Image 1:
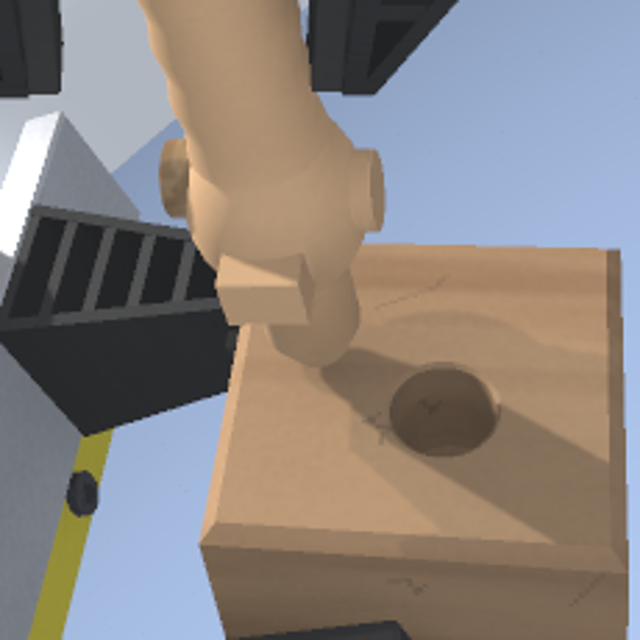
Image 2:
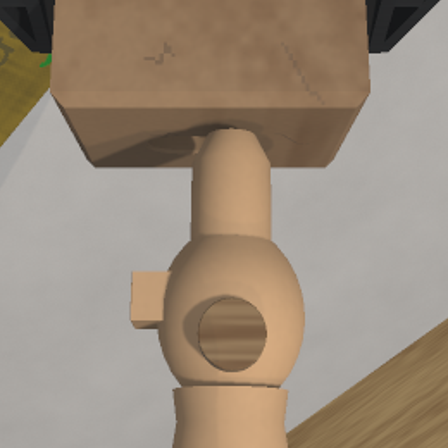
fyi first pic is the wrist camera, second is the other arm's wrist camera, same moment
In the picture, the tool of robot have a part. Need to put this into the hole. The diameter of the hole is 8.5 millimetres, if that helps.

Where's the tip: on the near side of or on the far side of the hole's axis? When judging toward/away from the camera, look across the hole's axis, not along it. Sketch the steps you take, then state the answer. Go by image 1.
Image 1: tip at (319, 343), hole at (442, 408)
Image 2: tip at (231, 136), hole at (185, 145)
Let g be the gap along the axis, d the offset away from image 1's camera, and s the offset to the right in image 1
s ≈ -9.1 mm
In image 1 it looks 6.0 mm out along the axis: 0.59 g + 0.81 d + 0.05 s = 6.0
In image 2 it looks -1.0 mm out along the axis: 0.98 g - 0.05 d + 0.21 s = -1.0
Solving: g = 1.3 mm, d = 7.0 mm
=> Far side

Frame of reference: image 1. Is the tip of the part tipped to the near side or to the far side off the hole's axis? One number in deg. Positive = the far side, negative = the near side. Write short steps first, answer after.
Tip at (319, 343)
30 mm back along its center line: (241, 80)
If it were straight, that would be at (272, 75)
The difference has a component of 0.6 px to the far side
At about 9.44 px/mm, that's 0.6 / 9.44 = 0.1 mm
Its back end leans asin(0.1 / 30) = 0° that way
=> 0
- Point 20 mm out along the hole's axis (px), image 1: (424, 239)
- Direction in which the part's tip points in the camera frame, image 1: [0.23, 0.74, 0.63]
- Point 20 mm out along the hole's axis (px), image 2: (183, 332)
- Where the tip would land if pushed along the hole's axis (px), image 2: (231, 123)
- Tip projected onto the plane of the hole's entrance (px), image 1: (321, 353)
